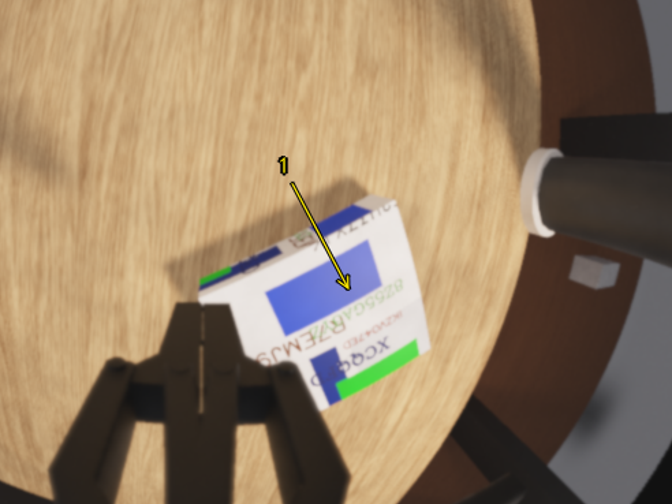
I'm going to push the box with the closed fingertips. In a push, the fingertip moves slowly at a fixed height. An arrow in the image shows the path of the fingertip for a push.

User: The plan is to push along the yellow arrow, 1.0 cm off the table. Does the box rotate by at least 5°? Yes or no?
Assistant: Yes
